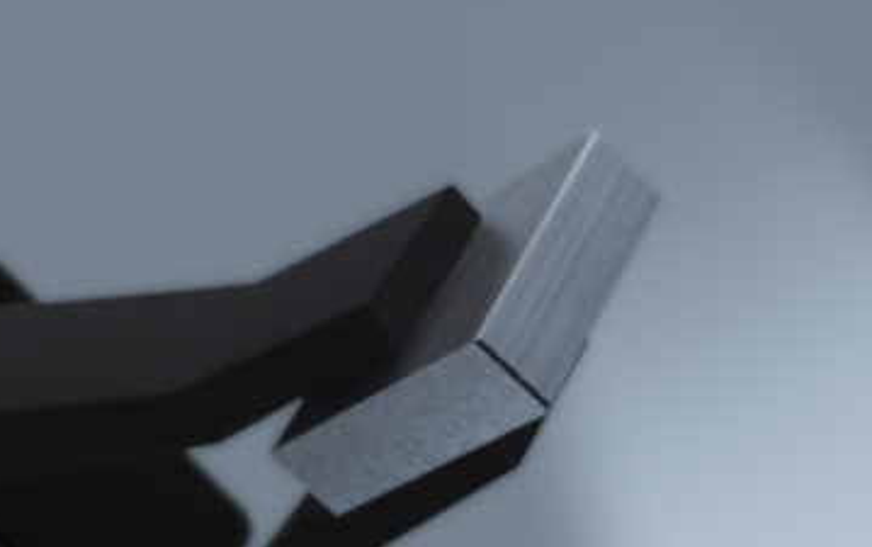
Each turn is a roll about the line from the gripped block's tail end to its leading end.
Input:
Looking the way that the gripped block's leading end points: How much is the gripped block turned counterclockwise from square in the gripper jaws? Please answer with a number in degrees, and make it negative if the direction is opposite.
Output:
-4
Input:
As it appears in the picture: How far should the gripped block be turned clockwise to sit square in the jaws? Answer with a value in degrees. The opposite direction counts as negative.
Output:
4
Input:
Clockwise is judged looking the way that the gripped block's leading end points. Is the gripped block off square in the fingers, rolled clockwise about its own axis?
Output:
Yes
